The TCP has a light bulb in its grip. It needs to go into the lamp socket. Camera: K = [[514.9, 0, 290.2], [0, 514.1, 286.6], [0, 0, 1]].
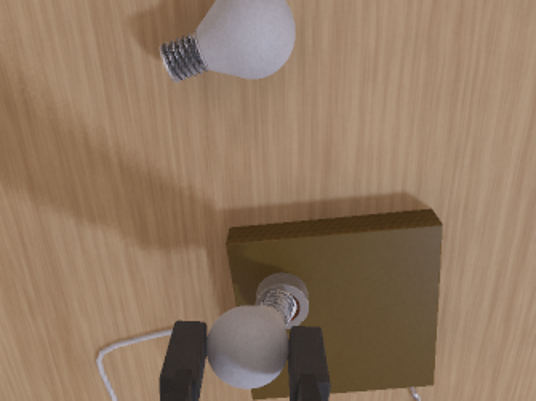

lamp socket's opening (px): (282, 308)
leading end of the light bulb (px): (282, 303)
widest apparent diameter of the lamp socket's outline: 36 px
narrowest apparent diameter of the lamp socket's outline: 30 px
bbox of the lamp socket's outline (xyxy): [263, 292, 300, 323]
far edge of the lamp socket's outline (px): (281, 323)
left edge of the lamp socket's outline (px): (263, 308)
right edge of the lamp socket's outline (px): (300, 308)
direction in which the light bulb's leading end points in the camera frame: [0.38, -0.47, 0.79]
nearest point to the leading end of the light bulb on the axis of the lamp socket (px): (282, 311)
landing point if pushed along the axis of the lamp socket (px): (282, 300)
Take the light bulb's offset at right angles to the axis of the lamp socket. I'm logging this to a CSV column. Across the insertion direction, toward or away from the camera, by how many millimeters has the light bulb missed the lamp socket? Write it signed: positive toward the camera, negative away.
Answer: 3
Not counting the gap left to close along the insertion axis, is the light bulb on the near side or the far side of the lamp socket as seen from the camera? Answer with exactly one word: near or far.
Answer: near
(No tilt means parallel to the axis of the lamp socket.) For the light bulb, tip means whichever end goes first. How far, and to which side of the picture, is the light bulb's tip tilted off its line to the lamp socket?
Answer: 23° to the right
